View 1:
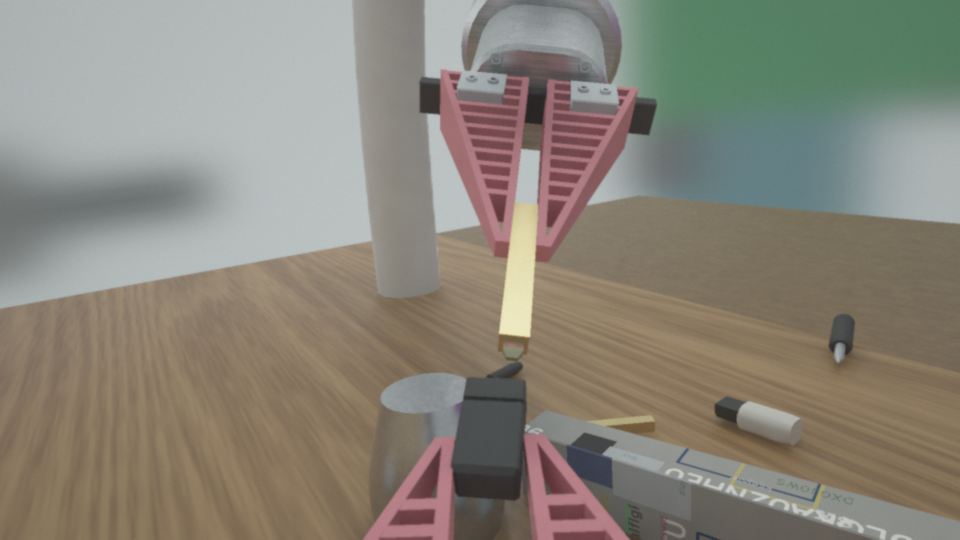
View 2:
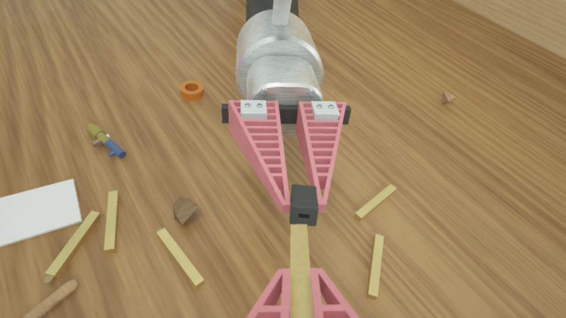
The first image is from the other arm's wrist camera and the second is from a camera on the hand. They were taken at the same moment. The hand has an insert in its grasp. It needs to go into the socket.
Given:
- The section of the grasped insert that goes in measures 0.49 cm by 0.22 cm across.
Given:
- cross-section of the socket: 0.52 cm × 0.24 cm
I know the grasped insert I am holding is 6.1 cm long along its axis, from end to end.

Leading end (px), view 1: (511,359)
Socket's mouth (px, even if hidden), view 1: (497,392)
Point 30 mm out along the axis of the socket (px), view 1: (508,306)
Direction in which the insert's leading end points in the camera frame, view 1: [-0.11, 0.64, -0.76]
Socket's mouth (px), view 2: (303,216)
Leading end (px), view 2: (298,225)
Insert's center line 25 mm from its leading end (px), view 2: (299,258)
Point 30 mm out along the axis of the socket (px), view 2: (305,256)
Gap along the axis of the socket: 9.6 mm
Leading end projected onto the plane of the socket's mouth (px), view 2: (298,214)
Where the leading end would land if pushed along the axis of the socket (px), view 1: (508,389)
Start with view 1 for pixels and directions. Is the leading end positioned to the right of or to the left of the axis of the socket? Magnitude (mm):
2.4 mm right
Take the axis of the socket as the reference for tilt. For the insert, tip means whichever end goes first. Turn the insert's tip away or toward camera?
toward
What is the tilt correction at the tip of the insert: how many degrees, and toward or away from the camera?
2.6° toward the camera
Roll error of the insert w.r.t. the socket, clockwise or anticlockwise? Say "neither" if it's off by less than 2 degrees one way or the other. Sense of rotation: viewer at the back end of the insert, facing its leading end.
Anticlockwise
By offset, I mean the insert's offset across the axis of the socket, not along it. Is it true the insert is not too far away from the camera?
Yes
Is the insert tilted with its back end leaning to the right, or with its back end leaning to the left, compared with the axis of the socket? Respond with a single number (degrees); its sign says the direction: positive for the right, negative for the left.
-0.9
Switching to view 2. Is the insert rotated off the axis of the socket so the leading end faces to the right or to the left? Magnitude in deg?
0.9 degrees left
